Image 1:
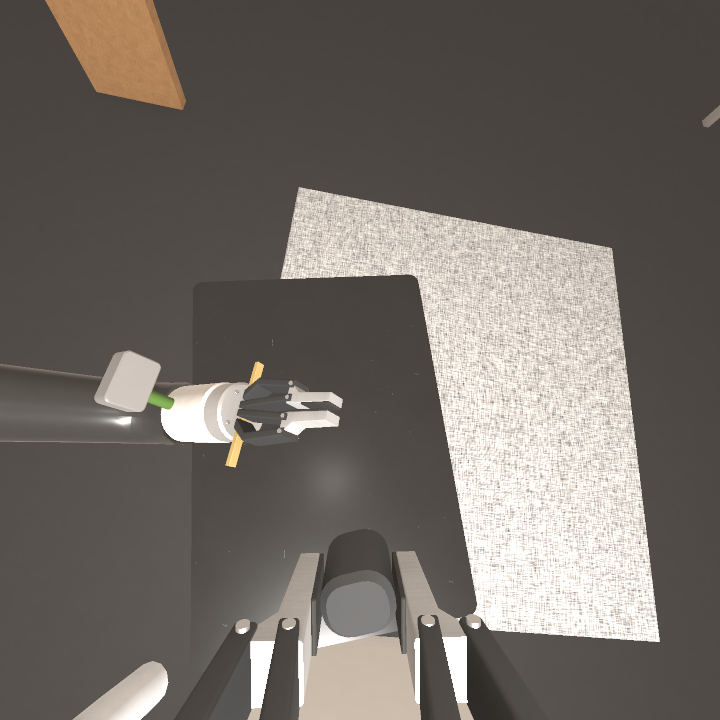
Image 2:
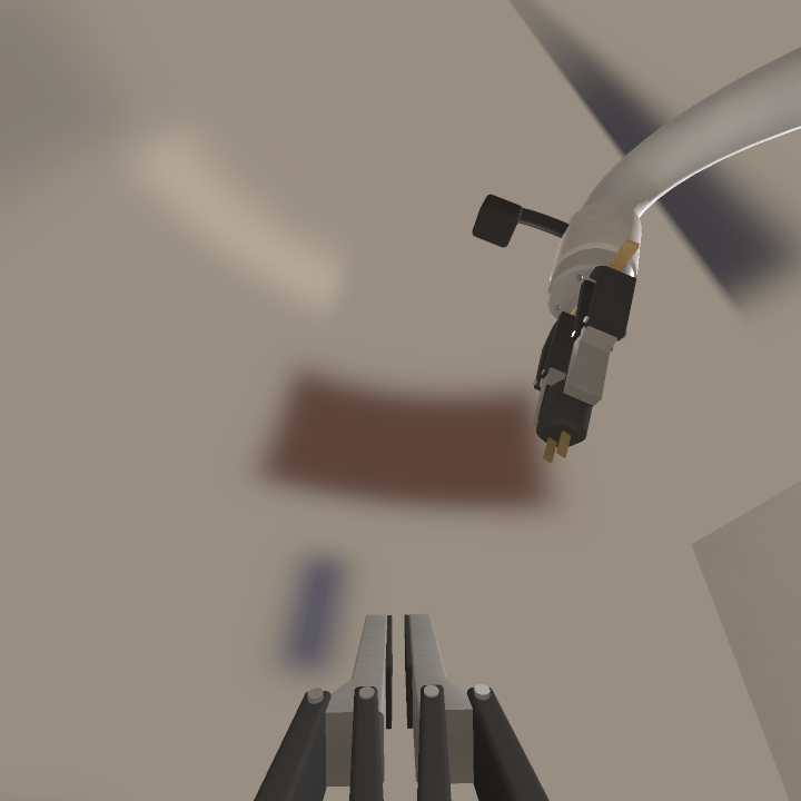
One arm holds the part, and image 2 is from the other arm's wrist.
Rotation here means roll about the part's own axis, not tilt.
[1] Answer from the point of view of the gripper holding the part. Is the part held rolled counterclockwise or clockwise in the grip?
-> Counterclockwise
